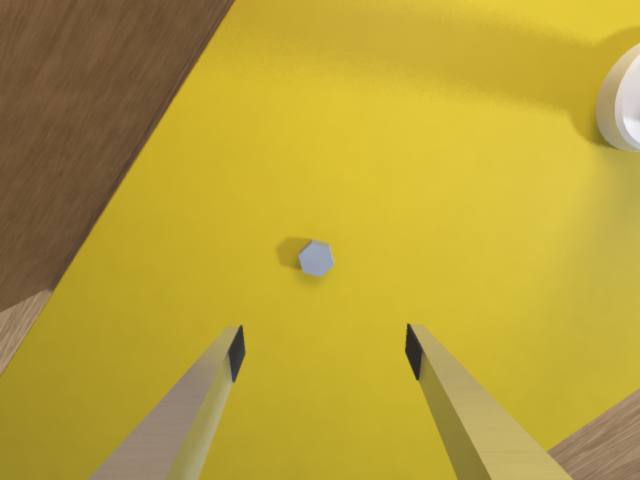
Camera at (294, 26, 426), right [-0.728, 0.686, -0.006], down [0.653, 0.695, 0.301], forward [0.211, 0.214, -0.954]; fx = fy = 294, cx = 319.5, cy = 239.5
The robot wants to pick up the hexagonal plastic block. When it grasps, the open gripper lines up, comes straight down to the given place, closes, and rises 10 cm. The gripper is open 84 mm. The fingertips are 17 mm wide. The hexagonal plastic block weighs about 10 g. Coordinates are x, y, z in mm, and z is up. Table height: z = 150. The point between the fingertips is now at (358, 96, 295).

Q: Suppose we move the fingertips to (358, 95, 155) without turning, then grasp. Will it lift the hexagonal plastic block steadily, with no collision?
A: Yes

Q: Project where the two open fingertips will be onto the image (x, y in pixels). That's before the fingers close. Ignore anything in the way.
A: (279, 249) and (365, 247)

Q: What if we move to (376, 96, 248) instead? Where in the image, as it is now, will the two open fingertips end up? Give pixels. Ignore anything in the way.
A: (243, 312) and (366, 310)

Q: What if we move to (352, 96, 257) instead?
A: (265, 296) and (396, 295)
